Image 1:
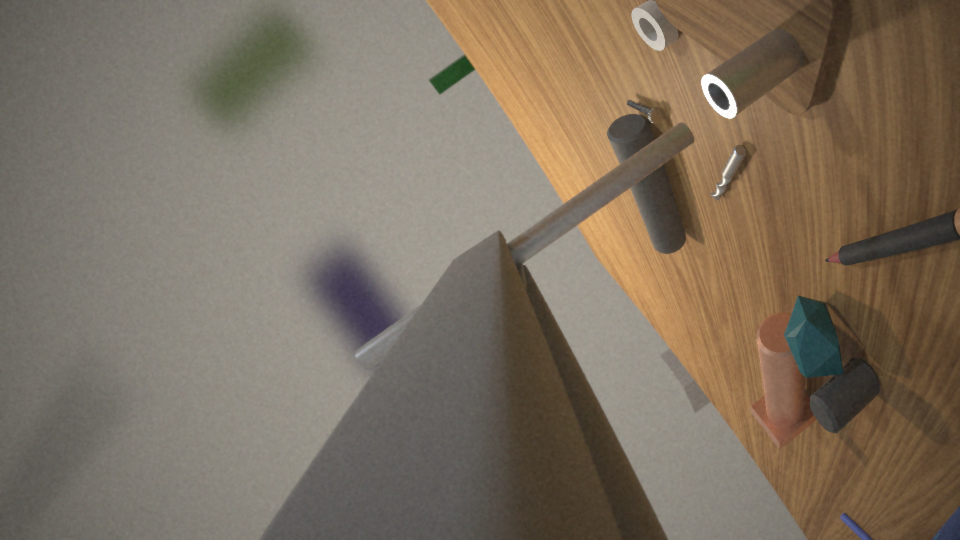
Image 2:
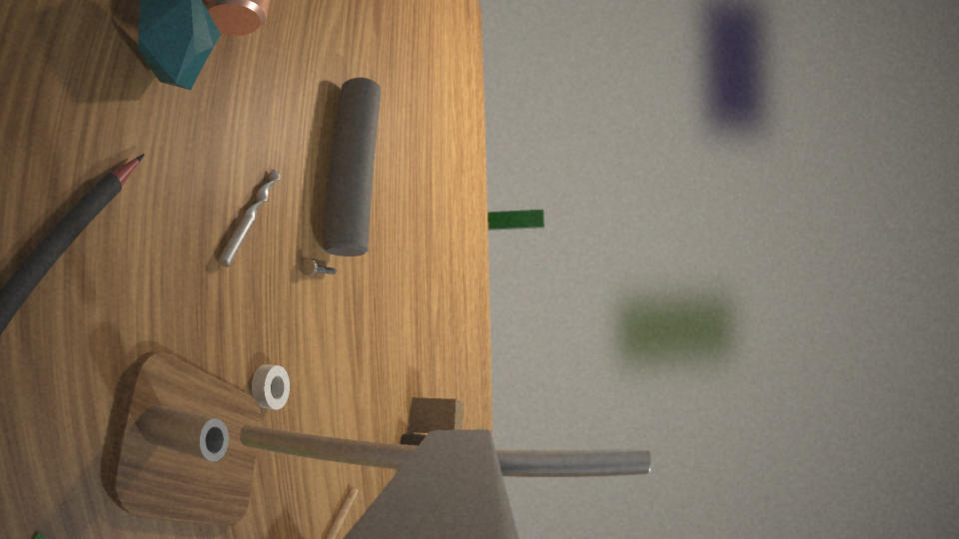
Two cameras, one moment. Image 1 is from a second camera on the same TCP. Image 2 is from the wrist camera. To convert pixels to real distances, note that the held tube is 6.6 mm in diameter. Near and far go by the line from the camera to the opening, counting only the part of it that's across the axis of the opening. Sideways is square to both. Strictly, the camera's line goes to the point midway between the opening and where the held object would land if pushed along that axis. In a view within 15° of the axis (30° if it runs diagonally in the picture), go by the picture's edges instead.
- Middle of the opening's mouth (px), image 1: [718, 96]
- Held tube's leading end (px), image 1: [686, 132]
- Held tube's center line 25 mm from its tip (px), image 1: [615, 182]
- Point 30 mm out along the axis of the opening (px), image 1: [637, 153]
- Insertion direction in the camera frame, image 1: [0.81, -0.57, -0.14]
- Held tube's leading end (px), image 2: [246, 435]
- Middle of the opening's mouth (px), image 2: [214, 440]
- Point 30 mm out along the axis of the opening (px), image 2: [291, 455]
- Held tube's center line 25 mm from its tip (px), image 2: [317, 447]
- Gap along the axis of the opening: 14.0 mm
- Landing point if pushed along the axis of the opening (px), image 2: [213, 428]
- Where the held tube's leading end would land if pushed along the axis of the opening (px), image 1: [721, 107]

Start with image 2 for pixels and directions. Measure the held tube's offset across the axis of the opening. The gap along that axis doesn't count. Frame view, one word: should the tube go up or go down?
down

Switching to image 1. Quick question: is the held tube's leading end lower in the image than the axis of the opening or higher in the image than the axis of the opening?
Lower

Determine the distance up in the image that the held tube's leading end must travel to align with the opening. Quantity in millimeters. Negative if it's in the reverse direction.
3.0

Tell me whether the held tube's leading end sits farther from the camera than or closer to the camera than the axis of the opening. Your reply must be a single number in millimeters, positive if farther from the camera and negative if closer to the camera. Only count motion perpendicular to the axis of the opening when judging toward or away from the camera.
2.2

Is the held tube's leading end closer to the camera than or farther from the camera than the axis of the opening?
Farther
